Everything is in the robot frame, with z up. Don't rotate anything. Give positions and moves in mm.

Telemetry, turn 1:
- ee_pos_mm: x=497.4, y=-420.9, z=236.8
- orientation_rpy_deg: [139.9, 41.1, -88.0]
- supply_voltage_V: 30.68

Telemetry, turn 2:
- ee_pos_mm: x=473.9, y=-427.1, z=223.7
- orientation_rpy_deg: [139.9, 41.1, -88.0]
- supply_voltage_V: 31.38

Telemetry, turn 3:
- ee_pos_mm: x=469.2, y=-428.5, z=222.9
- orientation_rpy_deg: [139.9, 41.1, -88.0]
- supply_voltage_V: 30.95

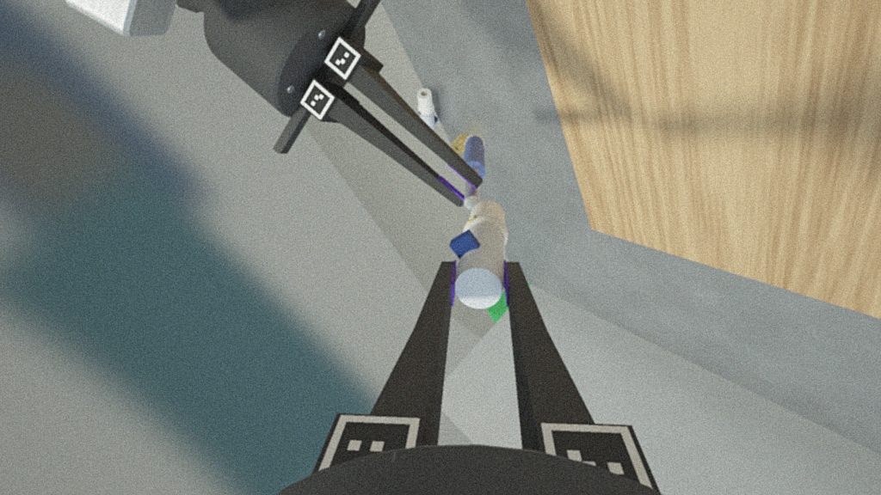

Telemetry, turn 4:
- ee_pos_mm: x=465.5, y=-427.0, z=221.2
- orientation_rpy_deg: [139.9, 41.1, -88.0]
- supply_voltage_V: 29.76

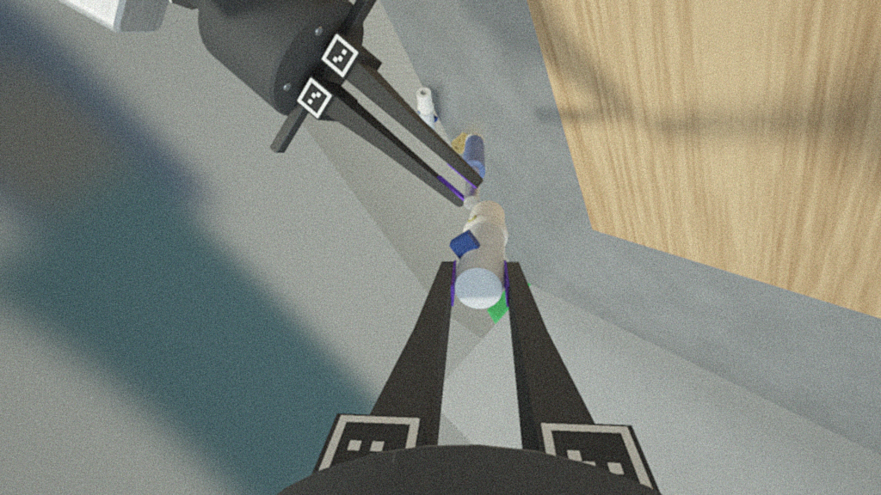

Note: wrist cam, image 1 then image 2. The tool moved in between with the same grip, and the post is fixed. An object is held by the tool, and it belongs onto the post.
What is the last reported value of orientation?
[139.9, 41.1, -88.0]
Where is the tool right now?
x=465.5, y=-427.0, z=221.2
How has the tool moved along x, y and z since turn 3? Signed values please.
x=-3.7, y=1.5, z=-1.7
